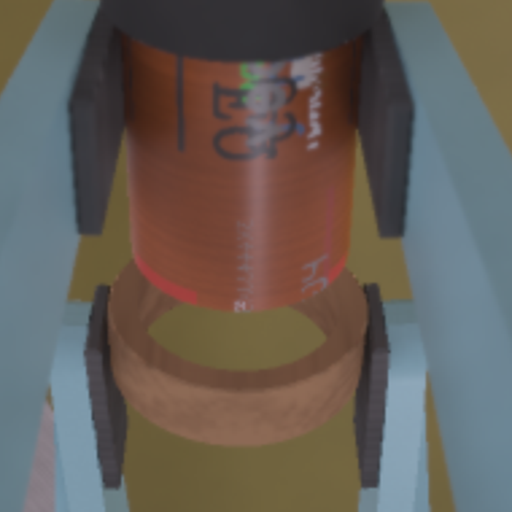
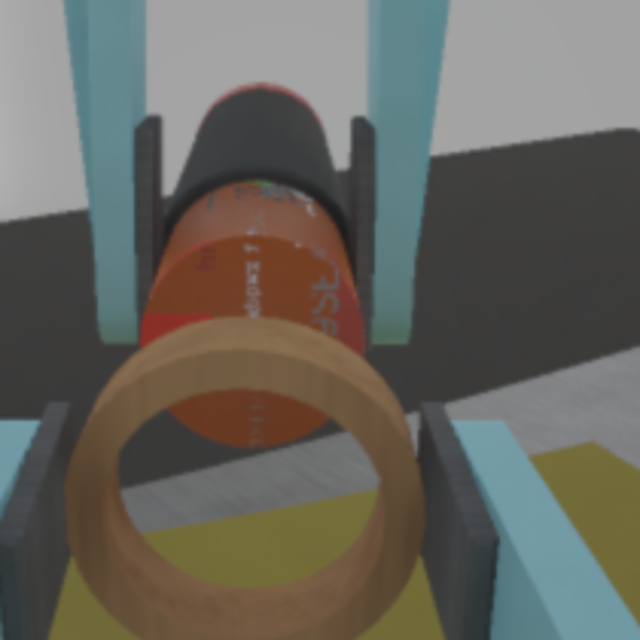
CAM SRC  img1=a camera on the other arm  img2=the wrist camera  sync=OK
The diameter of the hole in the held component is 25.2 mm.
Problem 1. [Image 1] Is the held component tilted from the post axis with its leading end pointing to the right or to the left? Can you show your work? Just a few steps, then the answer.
Leading end at [238, 301]
10 mm back along its center line: [236, 357]
If it were straight, that would be at [238, 357]
The difference has a component of 2.3 px to the left
At about 7.78 px/mm, that's 2.3 / 7.78 = 0.3 mm
Its tail end leans asin(0.3 / 10) = 2° that way, so its leading end points to the right
Final answer: right

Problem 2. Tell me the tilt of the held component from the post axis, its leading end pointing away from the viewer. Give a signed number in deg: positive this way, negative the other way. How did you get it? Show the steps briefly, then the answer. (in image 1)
Leading end at [238, 301]
10 mm back along its center line: [236, 357]
If it were straight, that would be at [238, 357]
The difference has a component of 0.1 px toward the viewer
At about 5.18 px/mm, that's 0.1 / 5.18 = 0.0 mm
Its tail end leans asin(0.0 / 10) = 0° that way
Final answer: 0

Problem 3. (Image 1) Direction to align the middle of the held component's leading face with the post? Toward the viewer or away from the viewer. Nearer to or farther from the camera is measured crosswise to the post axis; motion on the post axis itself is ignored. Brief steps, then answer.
Image 1: leading end at [238, 301], post at [240, 241]
Image 2: leading end at [248, 475], post at [252, 344]
Let g be the gap along the axis, d the offset away from image 1's camera, and s the offset to the right in image 1
s ≈ -0.2 mm
In image 1 it looks 7.7 mm out along the axis: 0.79 g - 0.61 d = 7.7
In image 2 it looks 12.6 mm out along the axis: 0.32 g + 0.95 d - 0.03 s = 12.6
Solving: g = 15.9 mm, d = 7.9 mm
Final answer: toward
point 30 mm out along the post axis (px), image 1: [240, 421]
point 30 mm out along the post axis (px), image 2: [248, 459]
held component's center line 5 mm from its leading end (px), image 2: [245, 497]
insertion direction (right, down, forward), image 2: [-0.01, -0.21, 0.98]
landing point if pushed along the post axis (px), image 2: [250, 413]
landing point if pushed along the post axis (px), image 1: [238, 200]

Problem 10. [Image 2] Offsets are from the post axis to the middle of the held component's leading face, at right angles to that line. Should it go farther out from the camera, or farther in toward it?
Farther in toward the camera, 8.0 mm.

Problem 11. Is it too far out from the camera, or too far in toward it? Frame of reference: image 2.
Too far out from the camera, 8.0 mm.
